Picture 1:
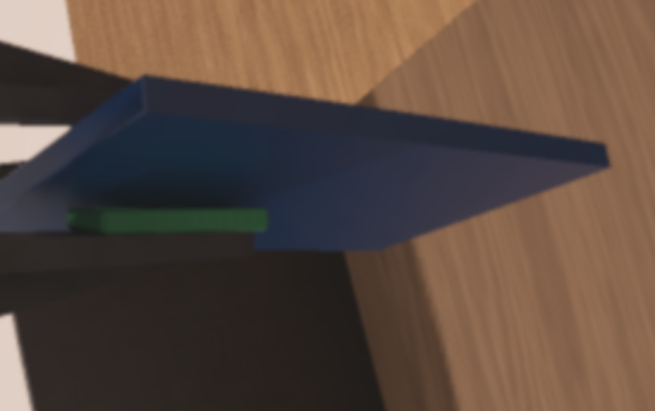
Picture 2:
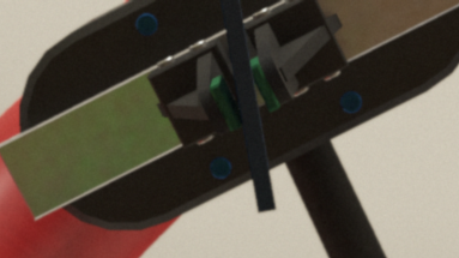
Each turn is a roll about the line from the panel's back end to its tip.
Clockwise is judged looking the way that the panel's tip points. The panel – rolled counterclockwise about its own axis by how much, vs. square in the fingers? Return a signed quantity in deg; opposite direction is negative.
17
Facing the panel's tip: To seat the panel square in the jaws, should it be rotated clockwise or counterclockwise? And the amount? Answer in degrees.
17 degrees counterclockwise
